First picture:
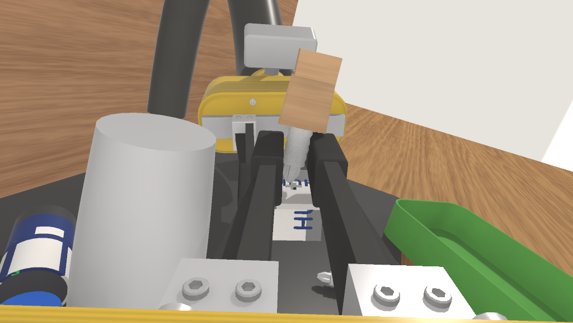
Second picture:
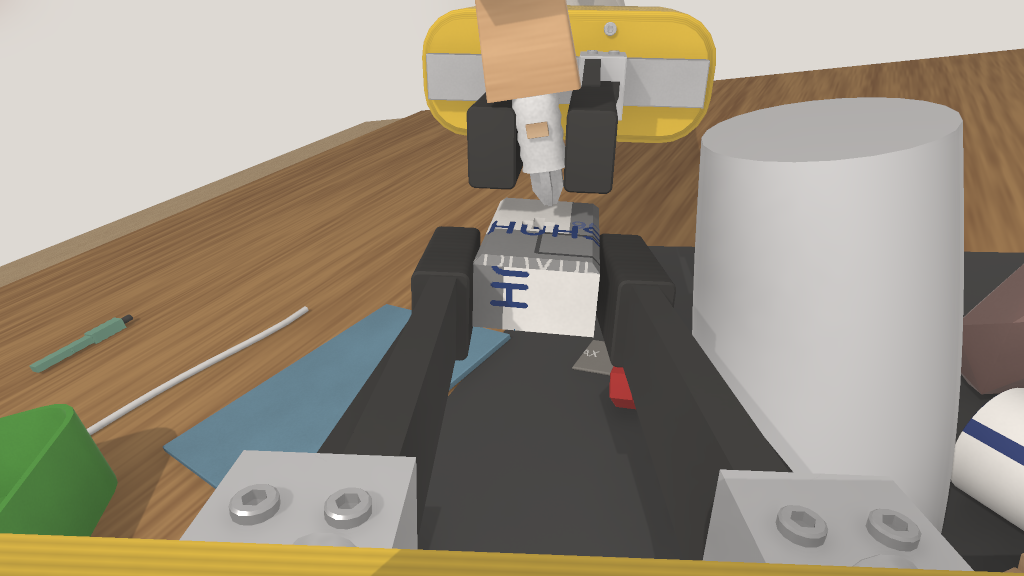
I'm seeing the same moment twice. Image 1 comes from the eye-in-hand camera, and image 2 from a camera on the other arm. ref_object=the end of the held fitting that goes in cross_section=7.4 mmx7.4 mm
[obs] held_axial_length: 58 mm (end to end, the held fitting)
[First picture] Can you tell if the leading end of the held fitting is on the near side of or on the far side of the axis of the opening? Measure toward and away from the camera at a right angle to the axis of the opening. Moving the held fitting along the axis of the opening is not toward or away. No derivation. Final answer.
near side
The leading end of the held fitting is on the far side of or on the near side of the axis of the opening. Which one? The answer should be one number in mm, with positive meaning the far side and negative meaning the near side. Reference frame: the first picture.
-4
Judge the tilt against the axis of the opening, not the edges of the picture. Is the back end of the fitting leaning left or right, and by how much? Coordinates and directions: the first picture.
Right, 11°
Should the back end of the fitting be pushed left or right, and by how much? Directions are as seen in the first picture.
Left, 11°
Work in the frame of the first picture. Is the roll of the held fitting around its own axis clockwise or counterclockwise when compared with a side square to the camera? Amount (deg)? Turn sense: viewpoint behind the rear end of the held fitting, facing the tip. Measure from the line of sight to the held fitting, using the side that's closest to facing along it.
Can't tell exactly from this view: probably between 14° clockwise and 15° counterclockwise. A closer look or another angle would help.
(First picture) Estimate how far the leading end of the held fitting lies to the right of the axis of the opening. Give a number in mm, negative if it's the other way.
-2
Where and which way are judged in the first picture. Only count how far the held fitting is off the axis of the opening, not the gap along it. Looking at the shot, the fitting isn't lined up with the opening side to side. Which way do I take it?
Right
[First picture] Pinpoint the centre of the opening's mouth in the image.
[293, 186]
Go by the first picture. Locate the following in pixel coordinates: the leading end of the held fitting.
[288, 181]
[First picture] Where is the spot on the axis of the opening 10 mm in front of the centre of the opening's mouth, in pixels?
[294, 166]
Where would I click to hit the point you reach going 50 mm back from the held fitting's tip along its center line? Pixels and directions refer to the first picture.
[314, 72]
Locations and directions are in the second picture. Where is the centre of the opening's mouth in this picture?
[538, 223]
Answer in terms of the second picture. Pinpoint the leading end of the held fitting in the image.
[550, 203]
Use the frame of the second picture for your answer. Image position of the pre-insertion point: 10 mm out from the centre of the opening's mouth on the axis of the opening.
[540, 183]
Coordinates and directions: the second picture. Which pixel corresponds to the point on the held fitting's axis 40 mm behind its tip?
[524, 29]
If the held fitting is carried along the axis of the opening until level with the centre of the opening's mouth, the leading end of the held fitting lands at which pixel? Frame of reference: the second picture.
[549, 219]
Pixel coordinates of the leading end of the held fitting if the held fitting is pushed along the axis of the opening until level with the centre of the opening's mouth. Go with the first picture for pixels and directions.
[288, 189]
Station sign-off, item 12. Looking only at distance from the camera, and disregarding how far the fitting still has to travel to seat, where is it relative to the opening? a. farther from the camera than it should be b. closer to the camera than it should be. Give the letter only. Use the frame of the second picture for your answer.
a
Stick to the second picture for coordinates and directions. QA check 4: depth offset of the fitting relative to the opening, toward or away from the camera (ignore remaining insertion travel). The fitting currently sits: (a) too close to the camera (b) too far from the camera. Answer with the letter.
b
